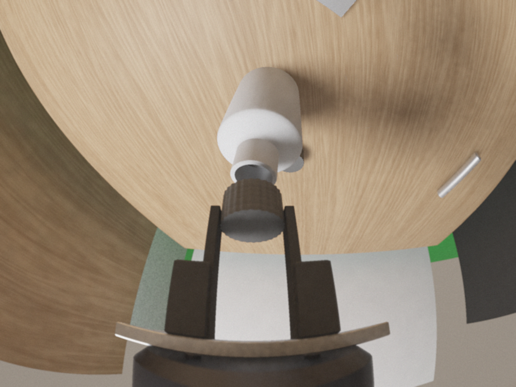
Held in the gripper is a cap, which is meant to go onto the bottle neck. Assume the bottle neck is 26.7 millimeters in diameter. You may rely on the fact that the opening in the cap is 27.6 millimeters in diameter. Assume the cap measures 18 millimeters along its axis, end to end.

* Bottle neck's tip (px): [253, 177]
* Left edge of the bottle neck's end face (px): [231, 173]
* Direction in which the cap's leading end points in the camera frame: [-0.01, -0.76, 0.65]
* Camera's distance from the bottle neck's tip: 11.4 cm
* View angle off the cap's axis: 51°
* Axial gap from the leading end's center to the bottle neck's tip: 13.5 mm
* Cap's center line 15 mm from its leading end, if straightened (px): [248, 224]
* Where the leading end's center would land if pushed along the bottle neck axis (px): [255, 179]
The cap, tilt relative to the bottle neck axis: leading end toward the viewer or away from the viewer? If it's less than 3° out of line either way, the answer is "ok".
Away
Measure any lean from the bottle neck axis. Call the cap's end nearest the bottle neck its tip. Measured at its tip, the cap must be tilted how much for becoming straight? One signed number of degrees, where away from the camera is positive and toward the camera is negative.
-6°
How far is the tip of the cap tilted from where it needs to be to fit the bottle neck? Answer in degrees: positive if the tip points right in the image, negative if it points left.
-7°
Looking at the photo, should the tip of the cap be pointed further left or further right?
It should be pointed further right.
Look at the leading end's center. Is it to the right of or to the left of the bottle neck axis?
Right
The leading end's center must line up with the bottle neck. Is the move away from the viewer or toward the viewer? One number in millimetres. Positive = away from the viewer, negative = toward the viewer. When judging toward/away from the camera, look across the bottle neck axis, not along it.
-1.0
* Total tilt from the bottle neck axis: 9°
